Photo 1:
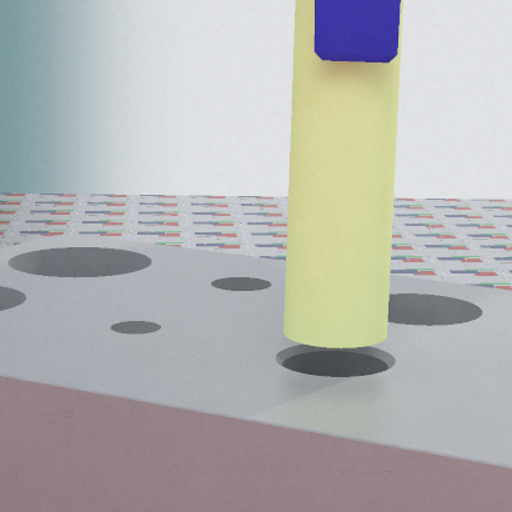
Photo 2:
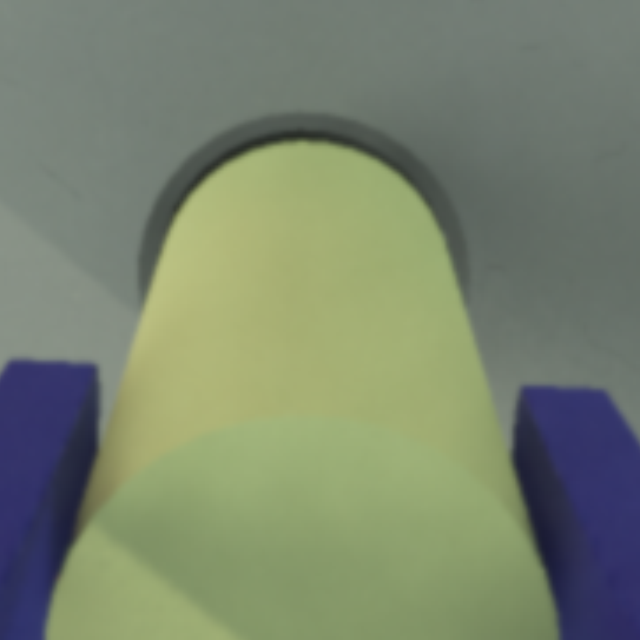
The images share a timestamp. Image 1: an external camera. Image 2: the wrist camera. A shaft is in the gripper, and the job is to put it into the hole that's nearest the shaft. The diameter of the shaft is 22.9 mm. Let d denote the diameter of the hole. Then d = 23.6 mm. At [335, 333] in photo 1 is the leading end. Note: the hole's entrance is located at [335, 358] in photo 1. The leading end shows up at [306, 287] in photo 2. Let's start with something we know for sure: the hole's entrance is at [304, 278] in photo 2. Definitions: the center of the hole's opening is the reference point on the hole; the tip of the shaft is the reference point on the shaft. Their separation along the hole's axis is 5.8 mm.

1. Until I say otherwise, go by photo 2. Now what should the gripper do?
It's lined up and straight, so guide it straight in.
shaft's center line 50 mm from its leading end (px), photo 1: [344, 108]
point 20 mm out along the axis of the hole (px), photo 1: [338, 271]
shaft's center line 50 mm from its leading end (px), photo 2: [305, 441]
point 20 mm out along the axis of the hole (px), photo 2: [304, 326]
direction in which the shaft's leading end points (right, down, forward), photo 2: [-0.08, -0.26, 0.96]
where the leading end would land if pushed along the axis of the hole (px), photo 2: [306, 275]
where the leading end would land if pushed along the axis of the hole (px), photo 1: [334, 358]
